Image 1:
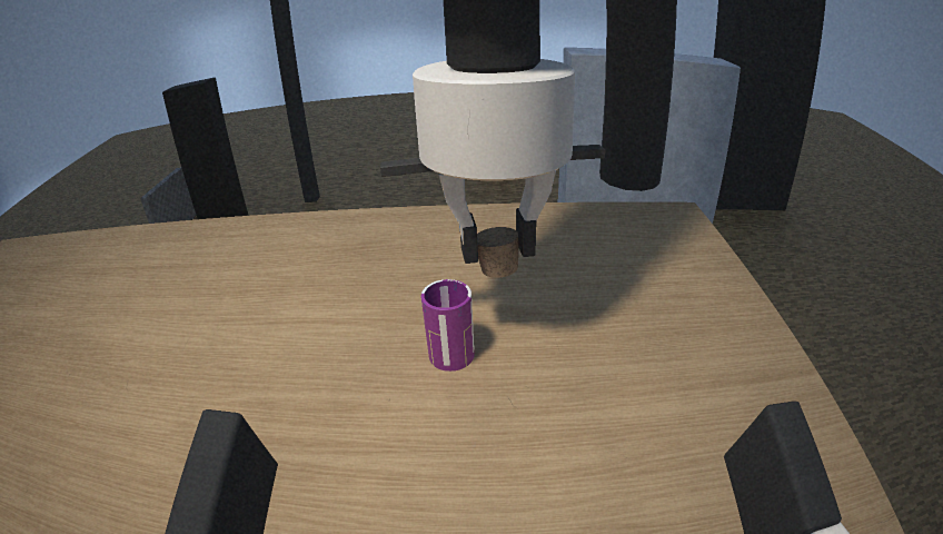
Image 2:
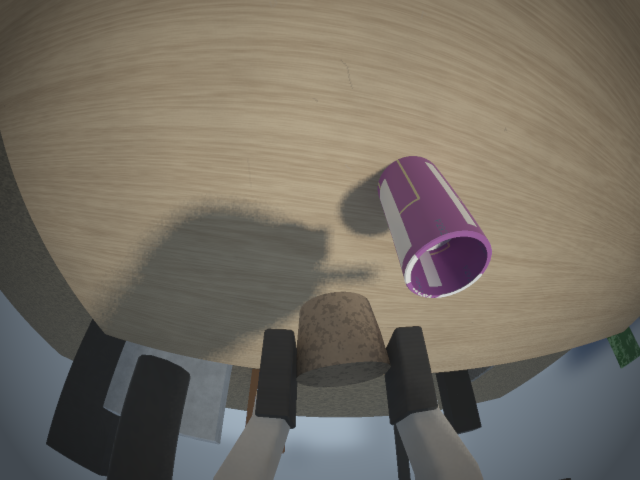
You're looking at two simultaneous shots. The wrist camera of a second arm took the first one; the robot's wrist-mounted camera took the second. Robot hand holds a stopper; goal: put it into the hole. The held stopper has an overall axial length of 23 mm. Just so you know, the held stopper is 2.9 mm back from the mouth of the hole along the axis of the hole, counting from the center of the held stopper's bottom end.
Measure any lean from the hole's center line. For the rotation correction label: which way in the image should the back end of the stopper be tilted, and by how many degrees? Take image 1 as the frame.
Right, 5.9°

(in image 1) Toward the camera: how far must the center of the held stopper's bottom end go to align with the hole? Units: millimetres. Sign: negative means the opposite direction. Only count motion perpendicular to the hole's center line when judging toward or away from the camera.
20.4

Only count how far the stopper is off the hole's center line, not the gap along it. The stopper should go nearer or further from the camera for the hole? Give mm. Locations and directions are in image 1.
Nearer, 20.4 mm.

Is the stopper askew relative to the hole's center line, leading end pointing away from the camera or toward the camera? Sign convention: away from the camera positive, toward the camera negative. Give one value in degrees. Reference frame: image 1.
-5.3

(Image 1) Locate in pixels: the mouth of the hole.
x=446, y=293

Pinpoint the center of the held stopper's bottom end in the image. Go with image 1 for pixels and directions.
x=500, y=268

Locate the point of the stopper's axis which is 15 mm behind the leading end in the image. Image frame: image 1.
x=497, y=247

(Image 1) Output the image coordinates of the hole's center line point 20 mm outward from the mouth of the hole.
x=443, y=266

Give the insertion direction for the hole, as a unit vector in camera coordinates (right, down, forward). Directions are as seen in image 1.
[0.04, 0.83, 0.56]

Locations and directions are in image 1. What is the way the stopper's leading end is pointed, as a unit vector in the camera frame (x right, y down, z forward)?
[0.14, 0.87, 0.48]

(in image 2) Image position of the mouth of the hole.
x=450, y=269

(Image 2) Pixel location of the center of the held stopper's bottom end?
x=335, y=310

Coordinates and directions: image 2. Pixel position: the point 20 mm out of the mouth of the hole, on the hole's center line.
x=471, y=321

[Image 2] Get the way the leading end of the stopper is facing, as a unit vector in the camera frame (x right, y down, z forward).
[-0.09, -0.73, 0.68]

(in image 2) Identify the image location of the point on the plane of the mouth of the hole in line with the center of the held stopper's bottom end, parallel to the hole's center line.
x=334, y=303

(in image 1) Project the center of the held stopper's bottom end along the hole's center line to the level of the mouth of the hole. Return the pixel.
x=500, y=272

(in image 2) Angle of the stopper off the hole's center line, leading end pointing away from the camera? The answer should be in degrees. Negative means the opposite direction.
-7.4

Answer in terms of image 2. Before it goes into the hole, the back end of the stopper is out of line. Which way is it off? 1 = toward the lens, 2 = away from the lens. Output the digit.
2
